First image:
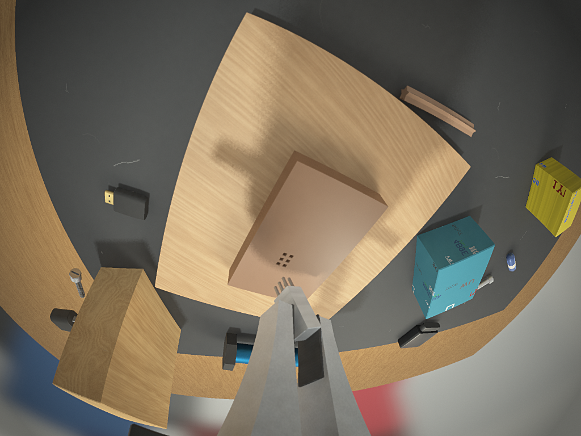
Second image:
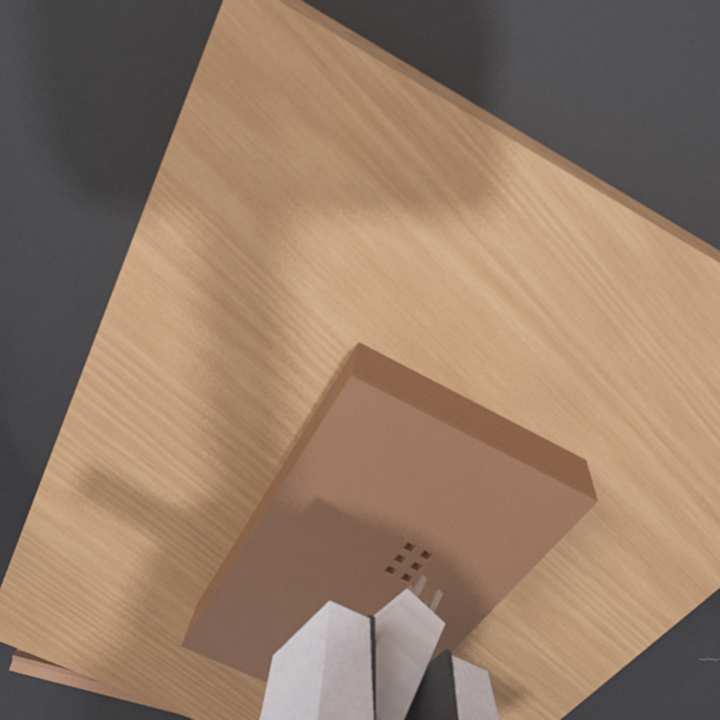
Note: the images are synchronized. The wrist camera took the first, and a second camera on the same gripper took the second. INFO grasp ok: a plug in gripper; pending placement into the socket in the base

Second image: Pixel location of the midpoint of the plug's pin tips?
[418, 595]

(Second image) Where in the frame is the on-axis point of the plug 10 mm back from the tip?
[397, 636]

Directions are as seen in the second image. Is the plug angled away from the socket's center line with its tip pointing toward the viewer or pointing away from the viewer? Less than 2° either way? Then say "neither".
away

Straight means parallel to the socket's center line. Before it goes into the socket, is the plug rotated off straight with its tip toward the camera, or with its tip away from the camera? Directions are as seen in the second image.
It's rotated with its tip away from the camera.

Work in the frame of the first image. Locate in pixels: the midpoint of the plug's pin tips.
[281, 282]

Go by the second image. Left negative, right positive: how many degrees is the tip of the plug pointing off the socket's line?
18°

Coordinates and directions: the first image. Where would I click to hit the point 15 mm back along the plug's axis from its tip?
[294, 308]

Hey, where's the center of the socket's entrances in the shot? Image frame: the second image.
[408, 563]

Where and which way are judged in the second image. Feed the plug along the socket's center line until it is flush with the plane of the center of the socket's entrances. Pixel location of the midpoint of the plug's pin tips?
[420, 549]

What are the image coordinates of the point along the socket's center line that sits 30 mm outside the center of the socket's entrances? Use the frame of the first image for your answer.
[289, 312]

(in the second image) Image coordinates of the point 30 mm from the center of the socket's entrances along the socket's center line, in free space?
[399, 714]

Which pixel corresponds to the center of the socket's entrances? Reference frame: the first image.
[284, 260]

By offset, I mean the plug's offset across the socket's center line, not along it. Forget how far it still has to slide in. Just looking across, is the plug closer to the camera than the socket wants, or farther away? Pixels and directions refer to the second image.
closer

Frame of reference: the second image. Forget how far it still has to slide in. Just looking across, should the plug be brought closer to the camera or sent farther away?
farther away

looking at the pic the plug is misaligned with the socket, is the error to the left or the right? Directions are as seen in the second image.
to the right

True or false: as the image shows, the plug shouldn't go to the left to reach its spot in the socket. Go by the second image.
False

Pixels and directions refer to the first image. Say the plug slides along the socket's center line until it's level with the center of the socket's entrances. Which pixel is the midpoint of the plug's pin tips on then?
[280, 265]

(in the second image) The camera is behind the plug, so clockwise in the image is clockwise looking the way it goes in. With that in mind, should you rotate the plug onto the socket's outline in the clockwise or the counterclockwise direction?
Rotate it in the counterclockwise direction.

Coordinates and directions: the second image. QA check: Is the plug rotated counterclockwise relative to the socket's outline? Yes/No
No
